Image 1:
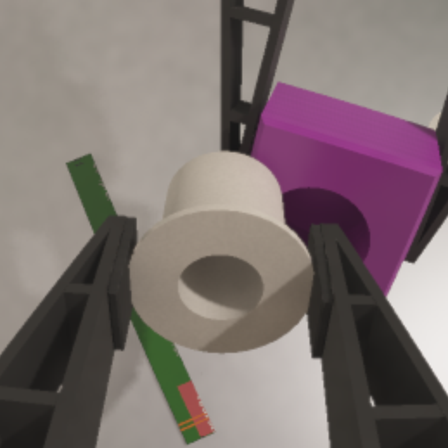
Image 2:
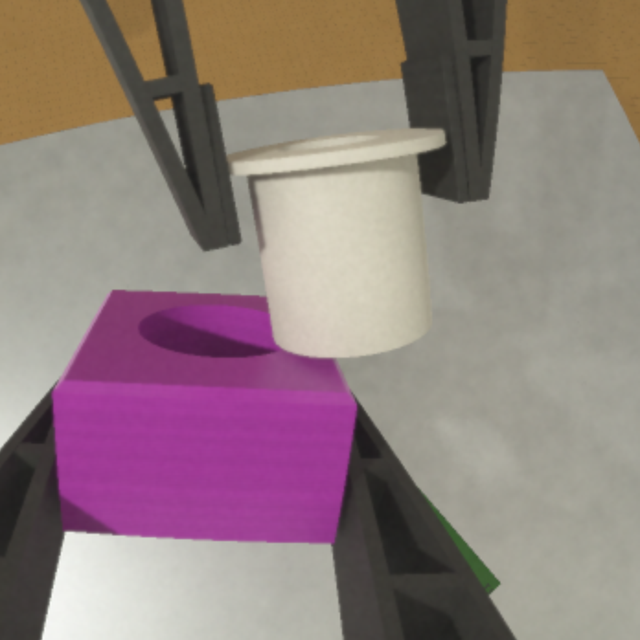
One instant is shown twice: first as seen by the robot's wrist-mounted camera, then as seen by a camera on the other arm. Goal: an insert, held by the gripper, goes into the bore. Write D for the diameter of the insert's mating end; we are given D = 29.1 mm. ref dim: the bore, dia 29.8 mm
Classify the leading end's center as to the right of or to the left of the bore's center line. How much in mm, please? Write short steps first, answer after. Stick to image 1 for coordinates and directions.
Leading end at (224, 202), bore at (313, 238)
Gap along the axis ≈ 3.3 mm
Pushed straight in, it lands at (227, 196)
Its miss has a component of 95.0 px to the left
Scale that way ≈ 3.9 px/mm
Offset = 95.0 / 3.9 = 24.4 mm
Answer: 24.4 mm left
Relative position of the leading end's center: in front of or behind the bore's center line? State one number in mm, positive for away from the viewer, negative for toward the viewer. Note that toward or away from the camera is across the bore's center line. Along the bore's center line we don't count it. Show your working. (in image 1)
Image 1: leading end at (224, 202), bore at (313, 238)
Image 2: leading end at (352, 325), bore at (218, 328)
Let g be the gap along the axis, d the offset away from image 1's camera, and s the offset to the right in image 1
s ≈ -24.4 mm
In image 1 it looks -4.1 mm out along the axis: 0.55 g + 0.83 d + 0.12 s = -4.1
In image 2 it looks 1.8 mm out along the axis: 0.95 g + 0.33 d + 0.01 s = 1.8
Solving: g = 3.4 mm, d = -3.7 mm
Answer: -3.7
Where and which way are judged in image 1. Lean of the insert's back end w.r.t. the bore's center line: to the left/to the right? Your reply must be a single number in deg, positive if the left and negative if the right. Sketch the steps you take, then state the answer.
Leading end at (224, 202)
30 mm back along its center line: (221, 279)
If it were straight, that would be at (190, 271)
The difference has a component of 31.2 px to the right
At about 4.71 px/mm, that's 31.2 / 4.71 = 6.6 mm
Its back end leans asin(6.6 / 30) = 13° that way, so its leading end points to the left
Answer: -13
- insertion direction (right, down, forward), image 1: [0.26, -0.49, 0.83]
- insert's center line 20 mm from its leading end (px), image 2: (339, 217)
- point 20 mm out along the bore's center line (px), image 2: (223, 222)
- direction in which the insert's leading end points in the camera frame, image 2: [0.19, 0.91, 0.37]
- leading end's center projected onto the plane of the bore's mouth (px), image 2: (350, 342)
